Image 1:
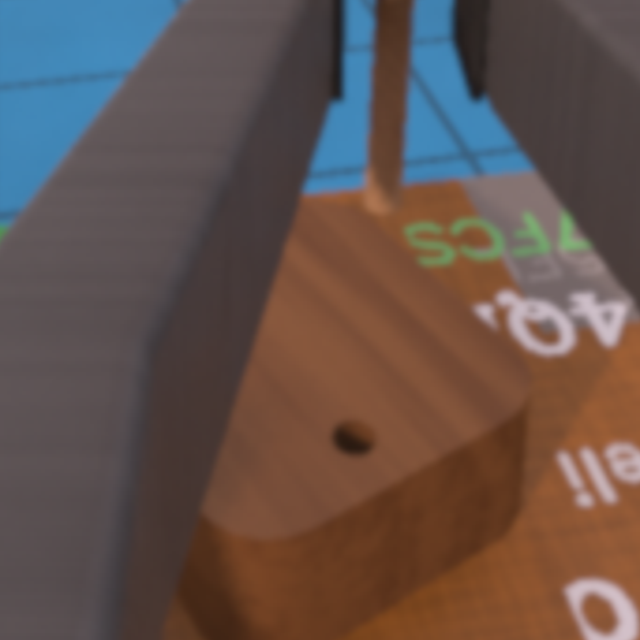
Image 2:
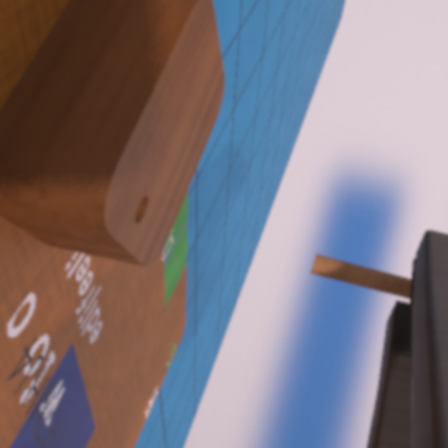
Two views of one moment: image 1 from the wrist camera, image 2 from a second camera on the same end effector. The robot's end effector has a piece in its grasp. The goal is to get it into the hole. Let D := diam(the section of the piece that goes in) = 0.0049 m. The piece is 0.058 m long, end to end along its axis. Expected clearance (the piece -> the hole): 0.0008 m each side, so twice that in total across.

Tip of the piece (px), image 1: [382, 202]
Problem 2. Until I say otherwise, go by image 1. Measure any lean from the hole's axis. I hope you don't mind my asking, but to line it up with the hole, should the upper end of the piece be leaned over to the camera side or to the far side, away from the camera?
Far side
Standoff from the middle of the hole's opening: 40.7 mm
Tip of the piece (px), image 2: [313, 263]
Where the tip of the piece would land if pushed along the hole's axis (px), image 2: [137, 224]
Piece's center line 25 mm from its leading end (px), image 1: [392, 34]
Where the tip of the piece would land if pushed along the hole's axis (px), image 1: [374, 449]
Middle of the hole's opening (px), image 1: [354, 437]
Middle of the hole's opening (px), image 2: [141, 209]
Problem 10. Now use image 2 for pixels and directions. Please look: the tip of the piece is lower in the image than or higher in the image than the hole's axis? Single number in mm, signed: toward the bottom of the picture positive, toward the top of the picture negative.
3.4
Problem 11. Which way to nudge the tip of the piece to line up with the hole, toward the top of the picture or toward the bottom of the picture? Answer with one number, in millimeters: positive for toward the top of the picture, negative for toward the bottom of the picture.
3.4
